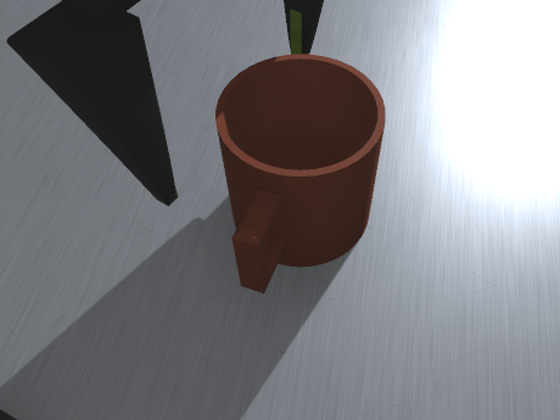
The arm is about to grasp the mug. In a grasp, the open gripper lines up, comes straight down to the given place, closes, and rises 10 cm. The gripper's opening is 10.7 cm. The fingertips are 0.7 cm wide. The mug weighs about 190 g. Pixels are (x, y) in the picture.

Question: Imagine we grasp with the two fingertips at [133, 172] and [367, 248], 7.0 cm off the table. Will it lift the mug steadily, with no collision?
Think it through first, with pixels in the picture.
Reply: Way in: clear.
Between the pads: nothing. They close 0.5 cm short of it.
Answer: No
